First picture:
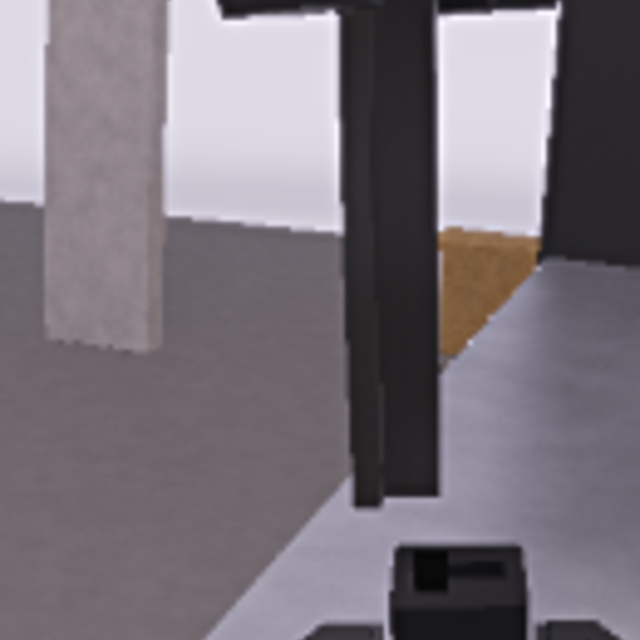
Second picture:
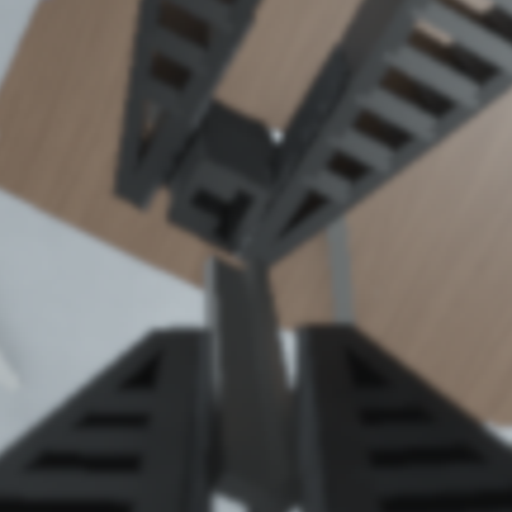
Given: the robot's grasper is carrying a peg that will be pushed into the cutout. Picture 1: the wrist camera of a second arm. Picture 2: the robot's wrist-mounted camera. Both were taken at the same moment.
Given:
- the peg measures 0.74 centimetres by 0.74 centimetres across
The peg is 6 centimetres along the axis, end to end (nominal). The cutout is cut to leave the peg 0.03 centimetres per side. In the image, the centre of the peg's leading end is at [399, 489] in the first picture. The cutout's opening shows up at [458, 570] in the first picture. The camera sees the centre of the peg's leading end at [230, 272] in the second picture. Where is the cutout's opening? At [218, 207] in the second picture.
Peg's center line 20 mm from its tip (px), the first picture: [393, 270]
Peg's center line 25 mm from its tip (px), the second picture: [238, 344]
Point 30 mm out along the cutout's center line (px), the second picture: [216, 298]
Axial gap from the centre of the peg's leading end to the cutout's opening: 5 mm
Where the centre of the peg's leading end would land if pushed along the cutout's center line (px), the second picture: [230, 258]
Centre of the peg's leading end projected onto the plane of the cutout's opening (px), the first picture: [400, 541]

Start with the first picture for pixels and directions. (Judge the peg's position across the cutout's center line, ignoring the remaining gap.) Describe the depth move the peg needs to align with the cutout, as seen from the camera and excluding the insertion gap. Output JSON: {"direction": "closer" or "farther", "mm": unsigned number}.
{"direction": "closer", "mm": 6}

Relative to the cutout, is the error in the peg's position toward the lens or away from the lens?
Away from the lens

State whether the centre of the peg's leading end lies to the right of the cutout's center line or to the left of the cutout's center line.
Left

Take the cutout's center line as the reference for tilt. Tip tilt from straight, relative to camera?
4° away from the camera.

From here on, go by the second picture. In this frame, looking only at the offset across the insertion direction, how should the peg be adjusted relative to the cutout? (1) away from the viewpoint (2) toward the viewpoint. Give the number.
2

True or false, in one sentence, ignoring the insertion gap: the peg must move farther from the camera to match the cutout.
False, it must not move farther from the camera.

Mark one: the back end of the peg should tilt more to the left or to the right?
left

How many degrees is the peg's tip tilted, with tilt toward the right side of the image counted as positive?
-2°
